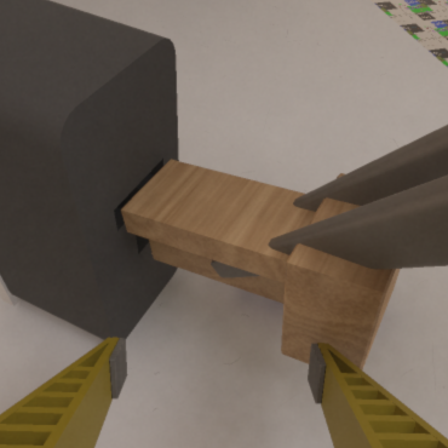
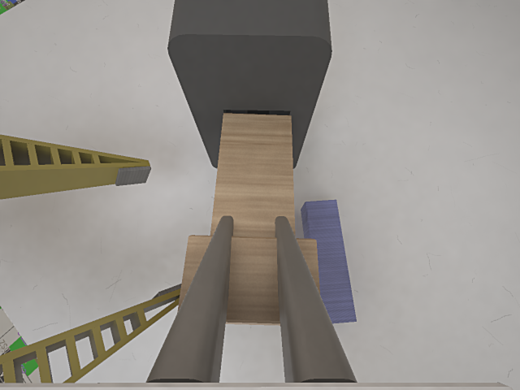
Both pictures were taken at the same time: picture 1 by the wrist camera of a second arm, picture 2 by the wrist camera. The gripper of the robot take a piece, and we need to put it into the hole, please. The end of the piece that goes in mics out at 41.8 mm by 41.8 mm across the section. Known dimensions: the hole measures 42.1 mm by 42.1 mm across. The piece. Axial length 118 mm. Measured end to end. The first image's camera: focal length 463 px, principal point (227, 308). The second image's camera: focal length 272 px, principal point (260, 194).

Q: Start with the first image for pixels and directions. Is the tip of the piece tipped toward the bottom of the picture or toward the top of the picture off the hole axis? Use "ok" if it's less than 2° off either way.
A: down

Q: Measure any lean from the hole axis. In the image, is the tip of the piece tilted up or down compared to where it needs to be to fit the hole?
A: down

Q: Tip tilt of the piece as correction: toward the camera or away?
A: As correction, the tip should be tilted 6.7° toward the camera.

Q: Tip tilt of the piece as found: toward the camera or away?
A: As found, the tip is tilted 6.7° away from the camera.

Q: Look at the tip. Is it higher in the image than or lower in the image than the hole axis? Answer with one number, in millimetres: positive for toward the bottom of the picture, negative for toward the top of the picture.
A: -1

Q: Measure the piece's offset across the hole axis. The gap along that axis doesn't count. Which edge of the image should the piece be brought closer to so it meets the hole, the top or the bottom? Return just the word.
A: bottom

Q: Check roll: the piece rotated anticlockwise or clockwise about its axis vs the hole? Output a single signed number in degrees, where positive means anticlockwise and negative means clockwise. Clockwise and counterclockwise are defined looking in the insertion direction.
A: -1.0
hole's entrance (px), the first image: (143, 215)
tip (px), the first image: (153, 217)
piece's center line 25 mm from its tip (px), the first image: (196, 231)
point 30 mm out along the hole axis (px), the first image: (196, 237)
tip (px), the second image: (256, 134)
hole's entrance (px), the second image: (256, 128)
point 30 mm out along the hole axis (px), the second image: (256, 168)
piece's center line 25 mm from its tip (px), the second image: (255, 165)
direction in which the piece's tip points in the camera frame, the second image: [0.02, -0.90, 0.44]
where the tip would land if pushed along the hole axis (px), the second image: (257, 127)
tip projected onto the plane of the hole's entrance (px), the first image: (143, 213)
